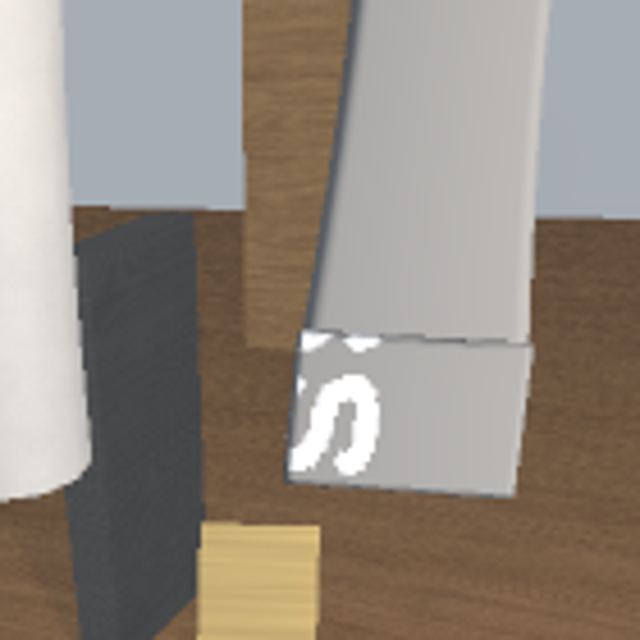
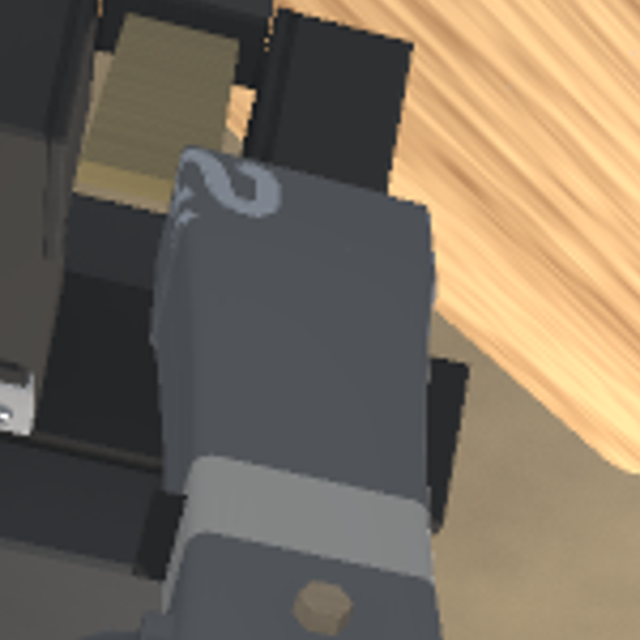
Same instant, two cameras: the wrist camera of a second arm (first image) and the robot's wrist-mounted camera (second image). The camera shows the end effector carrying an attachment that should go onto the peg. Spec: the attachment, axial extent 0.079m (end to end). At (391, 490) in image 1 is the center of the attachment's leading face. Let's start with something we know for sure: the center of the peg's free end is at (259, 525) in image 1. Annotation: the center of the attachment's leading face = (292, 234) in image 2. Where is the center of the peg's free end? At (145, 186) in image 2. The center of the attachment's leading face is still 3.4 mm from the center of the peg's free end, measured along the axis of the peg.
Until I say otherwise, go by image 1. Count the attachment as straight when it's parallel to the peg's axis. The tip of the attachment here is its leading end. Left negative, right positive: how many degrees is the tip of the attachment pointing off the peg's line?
-4°
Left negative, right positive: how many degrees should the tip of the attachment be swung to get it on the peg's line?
4°
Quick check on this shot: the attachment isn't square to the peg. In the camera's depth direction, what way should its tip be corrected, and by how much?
Toward the camera, 7°
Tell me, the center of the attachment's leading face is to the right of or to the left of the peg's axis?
Right
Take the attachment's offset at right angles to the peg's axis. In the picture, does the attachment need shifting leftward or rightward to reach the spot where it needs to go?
It needs shifting leftward.
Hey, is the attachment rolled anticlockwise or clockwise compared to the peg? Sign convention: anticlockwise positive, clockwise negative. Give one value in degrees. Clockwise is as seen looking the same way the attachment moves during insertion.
-2
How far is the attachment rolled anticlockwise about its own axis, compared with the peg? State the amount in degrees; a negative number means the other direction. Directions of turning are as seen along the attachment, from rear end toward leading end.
-2
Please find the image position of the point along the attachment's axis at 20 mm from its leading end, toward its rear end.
(416, 261)
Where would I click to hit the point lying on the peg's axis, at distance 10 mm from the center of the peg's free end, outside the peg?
(262, 416)
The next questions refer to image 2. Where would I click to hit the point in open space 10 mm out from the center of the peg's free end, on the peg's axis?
(135, 230)
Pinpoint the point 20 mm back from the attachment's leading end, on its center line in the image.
(293, 365)
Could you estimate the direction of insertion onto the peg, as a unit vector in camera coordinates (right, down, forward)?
[-0.03, -0.58, 0.82]
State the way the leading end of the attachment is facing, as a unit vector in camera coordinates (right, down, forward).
[-0.05, -0.68, 0.73]
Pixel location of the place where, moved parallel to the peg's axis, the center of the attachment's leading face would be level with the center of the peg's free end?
(293, 219)
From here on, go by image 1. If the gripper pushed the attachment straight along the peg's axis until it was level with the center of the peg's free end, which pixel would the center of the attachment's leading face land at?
(390, 528)
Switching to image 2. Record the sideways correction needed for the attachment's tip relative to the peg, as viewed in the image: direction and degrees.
Right, 3°
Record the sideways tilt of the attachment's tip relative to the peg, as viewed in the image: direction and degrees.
Left, 3°
